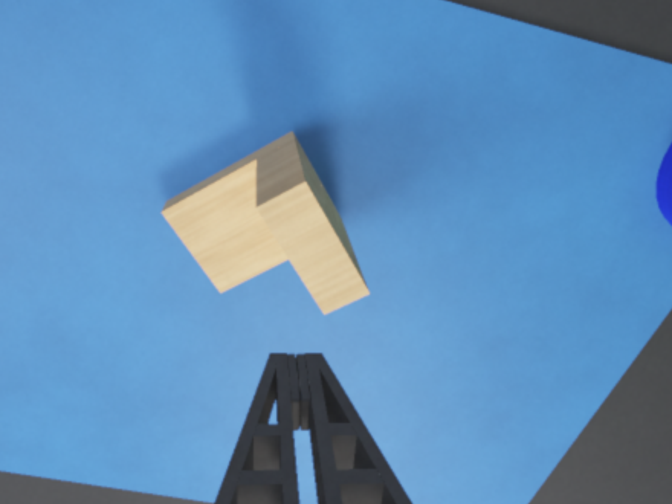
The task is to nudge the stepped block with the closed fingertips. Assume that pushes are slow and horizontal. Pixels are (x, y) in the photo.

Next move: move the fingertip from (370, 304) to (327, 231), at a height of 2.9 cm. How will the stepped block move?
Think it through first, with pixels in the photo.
In the photo, it goes mostly up.
The center of mass is at (280, 218).
The push's line passes right of the center of mass.
Pushing up, right of the center of mass, turns it counterclockwise.
Answer: It slides, and turns counterclockwise by about 10° (seen from above).
